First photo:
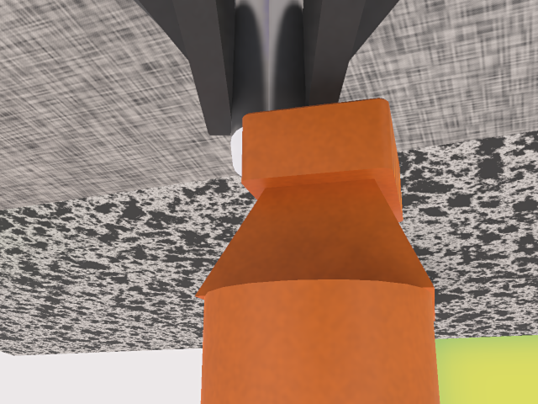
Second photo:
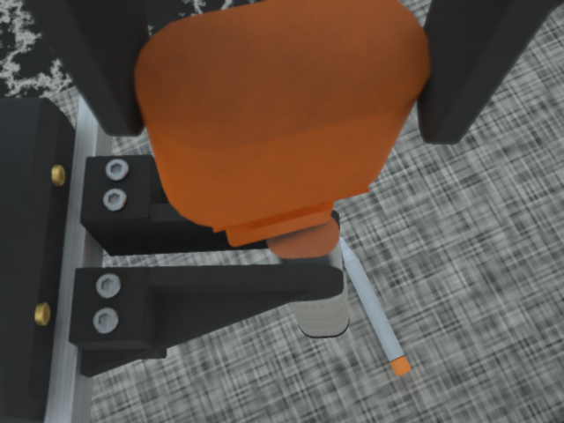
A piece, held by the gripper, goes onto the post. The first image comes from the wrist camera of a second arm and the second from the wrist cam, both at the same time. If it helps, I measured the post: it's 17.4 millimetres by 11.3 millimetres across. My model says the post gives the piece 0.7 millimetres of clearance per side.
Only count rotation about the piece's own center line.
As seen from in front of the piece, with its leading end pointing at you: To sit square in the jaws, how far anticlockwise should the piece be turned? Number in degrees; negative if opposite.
18
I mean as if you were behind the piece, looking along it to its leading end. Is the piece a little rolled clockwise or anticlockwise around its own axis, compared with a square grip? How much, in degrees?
18° anticlockwise
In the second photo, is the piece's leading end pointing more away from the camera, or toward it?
Away
